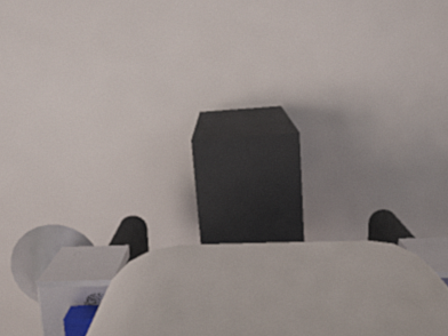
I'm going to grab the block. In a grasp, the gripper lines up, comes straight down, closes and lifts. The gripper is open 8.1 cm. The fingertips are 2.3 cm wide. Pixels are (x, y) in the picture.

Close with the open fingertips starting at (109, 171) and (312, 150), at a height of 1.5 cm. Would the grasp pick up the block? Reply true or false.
true
